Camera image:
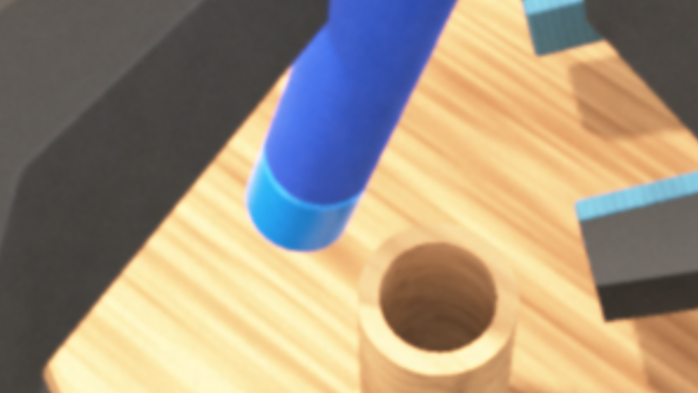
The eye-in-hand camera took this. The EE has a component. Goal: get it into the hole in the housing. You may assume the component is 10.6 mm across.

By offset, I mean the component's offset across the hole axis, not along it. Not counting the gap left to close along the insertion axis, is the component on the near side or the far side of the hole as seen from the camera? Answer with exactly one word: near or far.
far

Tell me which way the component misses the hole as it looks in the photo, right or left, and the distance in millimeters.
Left, 13.7 millimeters

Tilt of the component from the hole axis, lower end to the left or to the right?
Left

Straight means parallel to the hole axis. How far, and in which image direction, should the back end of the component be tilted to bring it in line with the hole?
13° to the left

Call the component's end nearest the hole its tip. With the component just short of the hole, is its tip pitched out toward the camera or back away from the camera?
Back away from the camera
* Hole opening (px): (437, 296)
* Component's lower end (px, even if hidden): (297, 206)
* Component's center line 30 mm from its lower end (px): (361, 57)
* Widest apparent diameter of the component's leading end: 87 px
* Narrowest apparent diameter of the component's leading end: 79 px
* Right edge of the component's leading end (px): (340, 209)
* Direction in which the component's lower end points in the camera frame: [-0.21, 0.60, 0.77]
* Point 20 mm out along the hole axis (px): (442, 197)
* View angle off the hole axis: 26 degrees
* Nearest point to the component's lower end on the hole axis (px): (439, 261)
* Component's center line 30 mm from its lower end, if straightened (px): (284, 36)
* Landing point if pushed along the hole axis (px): (299, 242)
